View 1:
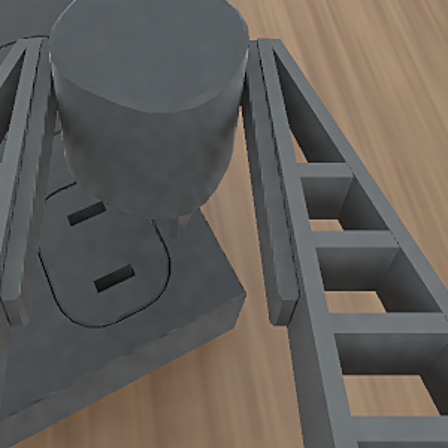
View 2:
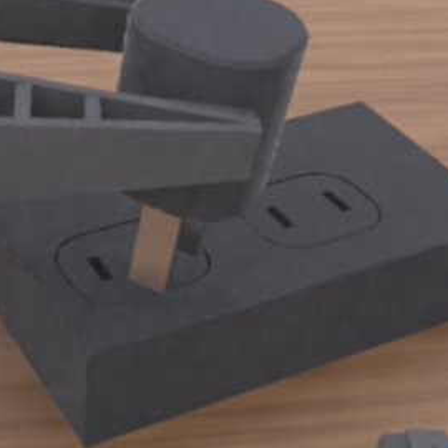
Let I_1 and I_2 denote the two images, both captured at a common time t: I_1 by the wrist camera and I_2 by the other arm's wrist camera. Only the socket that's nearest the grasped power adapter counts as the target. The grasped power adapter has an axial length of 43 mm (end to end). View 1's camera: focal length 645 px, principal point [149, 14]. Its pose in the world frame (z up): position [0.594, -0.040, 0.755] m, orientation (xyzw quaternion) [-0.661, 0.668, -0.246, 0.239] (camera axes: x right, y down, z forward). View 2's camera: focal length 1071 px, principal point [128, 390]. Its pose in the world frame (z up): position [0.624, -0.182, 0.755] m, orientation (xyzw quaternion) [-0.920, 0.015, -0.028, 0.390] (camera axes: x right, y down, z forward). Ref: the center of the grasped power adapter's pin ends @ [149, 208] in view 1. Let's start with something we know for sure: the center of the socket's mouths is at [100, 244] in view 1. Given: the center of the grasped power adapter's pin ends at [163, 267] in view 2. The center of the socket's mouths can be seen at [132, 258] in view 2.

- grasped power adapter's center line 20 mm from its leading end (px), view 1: [149, 139]
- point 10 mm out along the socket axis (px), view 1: [97, 222]
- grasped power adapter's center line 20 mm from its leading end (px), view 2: [188, 163]
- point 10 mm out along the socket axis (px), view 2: [135, 211]
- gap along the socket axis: 4.8 mm
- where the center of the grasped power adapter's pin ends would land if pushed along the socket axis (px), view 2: [162, 290]
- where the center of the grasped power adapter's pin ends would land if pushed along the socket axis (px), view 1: [149, 219]
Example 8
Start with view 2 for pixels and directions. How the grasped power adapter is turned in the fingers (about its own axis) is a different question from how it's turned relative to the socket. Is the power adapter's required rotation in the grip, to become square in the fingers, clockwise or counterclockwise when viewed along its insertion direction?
Counterclockwise
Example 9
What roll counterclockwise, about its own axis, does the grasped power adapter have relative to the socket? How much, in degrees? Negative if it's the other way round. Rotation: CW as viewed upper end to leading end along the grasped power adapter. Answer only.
+35.8
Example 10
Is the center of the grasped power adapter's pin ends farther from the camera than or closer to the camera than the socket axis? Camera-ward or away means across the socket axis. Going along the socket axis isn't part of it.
closer
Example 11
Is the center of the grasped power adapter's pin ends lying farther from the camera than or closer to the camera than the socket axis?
closer
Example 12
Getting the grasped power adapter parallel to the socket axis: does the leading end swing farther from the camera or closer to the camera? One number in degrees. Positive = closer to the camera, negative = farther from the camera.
-1.0
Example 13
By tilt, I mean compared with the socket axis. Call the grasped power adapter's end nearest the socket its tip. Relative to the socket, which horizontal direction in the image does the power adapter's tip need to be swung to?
Right
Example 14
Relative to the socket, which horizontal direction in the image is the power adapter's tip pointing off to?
Left
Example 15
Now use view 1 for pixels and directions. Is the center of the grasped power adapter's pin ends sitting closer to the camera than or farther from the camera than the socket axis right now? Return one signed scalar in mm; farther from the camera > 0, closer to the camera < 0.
+3.9
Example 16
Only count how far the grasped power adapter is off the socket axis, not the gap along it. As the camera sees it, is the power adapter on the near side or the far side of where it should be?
the far side
